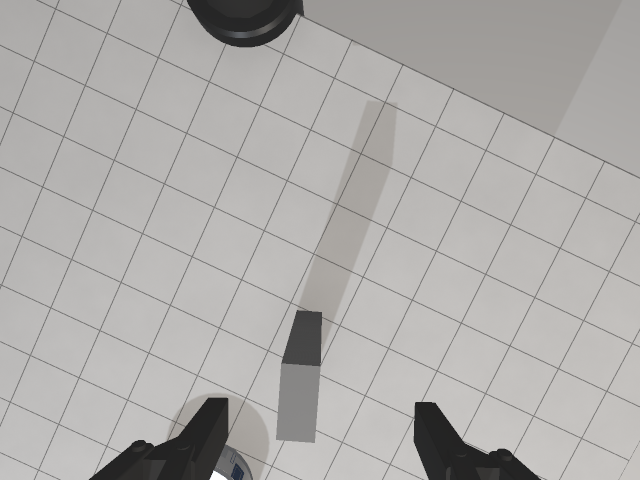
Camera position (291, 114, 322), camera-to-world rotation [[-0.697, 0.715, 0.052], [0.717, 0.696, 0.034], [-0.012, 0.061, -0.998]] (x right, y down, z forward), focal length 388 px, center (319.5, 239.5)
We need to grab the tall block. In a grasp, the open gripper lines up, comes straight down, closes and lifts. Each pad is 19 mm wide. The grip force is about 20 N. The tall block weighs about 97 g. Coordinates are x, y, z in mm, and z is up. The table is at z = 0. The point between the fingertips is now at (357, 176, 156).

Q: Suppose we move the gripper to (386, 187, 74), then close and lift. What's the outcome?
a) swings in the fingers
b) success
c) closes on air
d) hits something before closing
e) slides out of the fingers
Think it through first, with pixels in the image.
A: Open fingertips: (241, 396) and (366, 399)
Their height above the table: 74 mm
Way in: clear.
The fingers overlap it by 44 mm from their tips.
Width at the pads: 21 mm
Once gripped, the pads press on it head-on.
Weight: about 97 g
Center of mass: (303, 362), 18 mm horizontally from the middle of where it's gripped
The pads can hold that.
Answer: b
